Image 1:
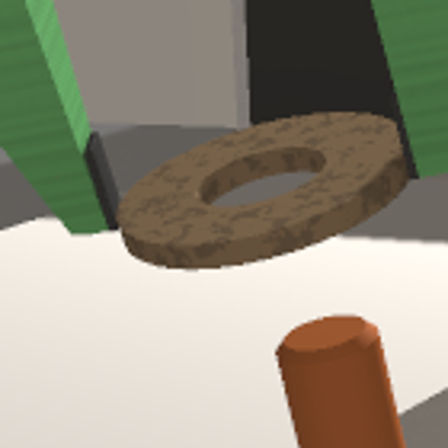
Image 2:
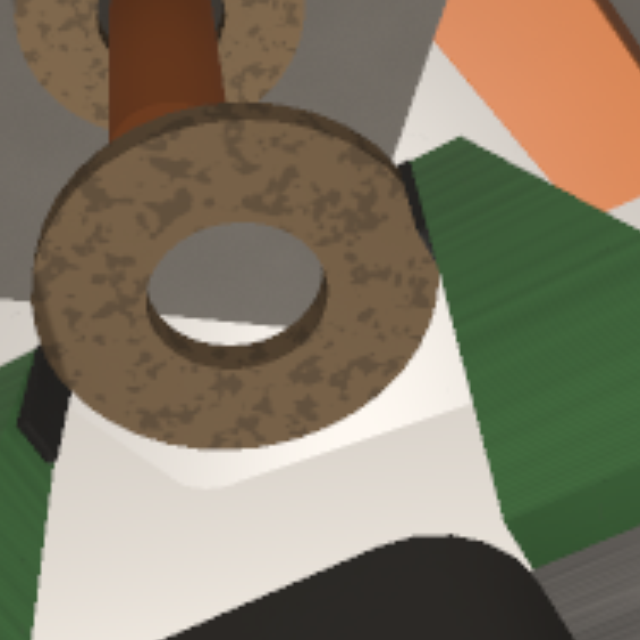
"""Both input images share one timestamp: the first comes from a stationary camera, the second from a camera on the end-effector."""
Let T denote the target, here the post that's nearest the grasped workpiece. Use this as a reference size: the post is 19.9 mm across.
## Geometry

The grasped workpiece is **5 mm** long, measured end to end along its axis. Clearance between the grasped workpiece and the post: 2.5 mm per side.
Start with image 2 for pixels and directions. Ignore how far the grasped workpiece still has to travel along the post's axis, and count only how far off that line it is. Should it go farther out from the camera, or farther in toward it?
Farther in toward the camera, 2.1 mm.
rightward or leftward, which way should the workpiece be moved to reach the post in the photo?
leftward
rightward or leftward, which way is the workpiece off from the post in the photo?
rightward
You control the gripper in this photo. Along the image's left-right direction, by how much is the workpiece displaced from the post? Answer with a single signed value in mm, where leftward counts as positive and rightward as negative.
-7.6 mm
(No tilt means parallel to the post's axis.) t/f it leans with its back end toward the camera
true
